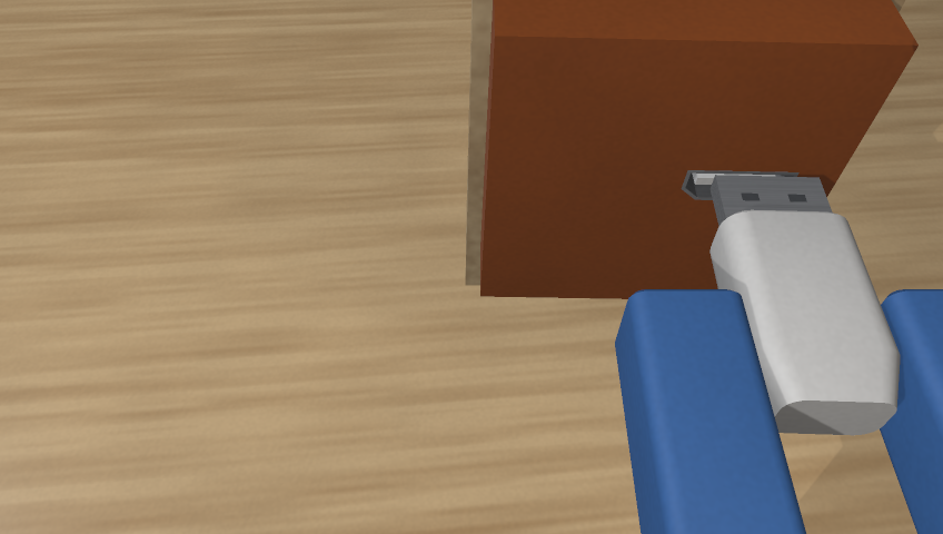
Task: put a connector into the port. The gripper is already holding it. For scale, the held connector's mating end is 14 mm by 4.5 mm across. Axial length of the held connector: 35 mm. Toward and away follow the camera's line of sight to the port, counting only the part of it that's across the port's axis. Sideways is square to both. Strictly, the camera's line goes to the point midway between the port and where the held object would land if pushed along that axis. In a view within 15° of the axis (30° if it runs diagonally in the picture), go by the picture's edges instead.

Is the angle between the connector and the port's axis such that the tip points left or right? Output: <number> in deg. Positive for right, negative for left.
+1
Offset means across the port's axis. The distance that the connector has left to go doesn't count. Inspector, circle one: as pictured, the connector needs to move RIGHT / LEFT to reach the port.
Left
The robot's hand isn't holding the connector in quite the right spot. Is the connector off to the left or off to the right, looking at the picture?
It's off to the right.
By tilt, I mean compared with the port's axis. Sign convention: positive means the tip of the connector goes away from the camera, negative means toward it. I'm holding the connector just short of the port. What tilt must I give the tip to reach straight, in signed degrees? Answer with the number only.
-2
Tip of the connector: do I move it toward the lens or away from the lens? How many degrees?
Toward the lens, 2°
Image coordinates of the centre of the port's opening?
(736, 186)
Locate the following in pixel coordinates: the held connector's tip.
(761, 186)
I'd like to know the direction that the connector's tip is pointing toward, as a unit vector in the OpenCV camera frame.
[0.03, -0.78, 0.62]
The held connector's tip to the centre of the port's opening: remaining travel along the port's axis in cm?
0.13 cm
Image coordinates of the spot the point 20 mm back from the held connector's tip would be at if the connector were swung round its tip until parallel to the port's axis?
(800, 306)
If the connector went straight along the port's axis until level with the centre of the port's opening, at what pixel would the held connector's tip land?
(759, 179)
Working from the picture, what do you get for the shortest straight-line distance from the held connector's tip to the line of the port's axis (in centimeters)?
0.30
